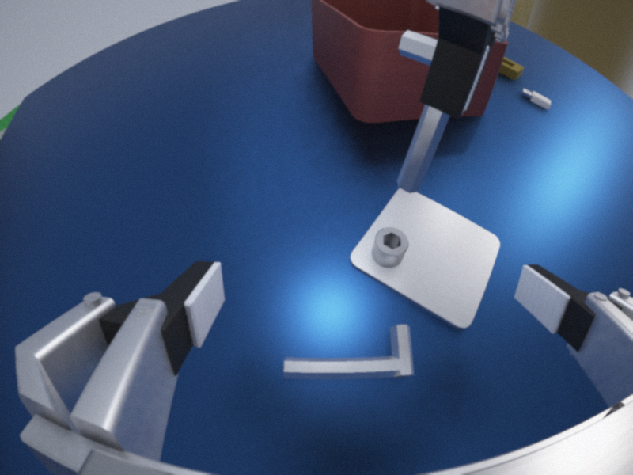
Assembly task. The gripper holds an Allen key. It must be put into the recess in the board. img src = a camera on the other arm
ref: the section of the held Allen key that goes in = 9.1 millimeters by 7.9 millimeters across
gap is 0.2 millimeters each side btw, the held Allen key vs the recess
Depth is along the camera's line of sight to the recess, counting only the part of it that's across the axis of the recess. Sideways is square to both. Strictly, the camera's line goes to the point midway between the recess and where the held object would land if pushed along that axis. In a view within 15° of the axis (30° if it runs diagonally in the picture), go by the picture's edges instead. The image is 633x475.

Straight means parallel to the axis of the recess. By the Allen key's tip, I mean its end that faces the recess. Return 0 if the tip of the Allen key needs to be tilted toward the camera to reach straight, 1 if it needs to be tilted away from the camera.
1
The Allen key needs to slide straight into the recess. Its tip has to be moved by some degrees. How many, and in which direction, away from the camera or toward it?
15 degrees, away from the camera.
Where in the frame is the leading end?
(406,187)
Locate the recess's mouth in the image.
(392,240)
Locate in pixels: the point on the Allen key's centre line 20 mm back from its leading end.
(425,141)
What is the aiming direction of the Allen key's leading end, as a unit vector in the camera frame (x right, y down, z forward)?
[-0.17, 0.71, 0.69]
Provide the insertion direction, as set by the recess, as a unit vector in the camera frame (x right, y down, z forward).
[0.02, 0.56, 0.83]
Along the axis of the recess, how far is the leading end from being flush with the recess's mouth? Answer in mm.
34.5 mm
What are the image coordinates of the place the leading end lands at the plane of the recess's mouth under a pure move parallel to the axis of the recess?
(390,238)
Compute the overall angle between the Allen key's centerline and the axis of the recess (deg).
16
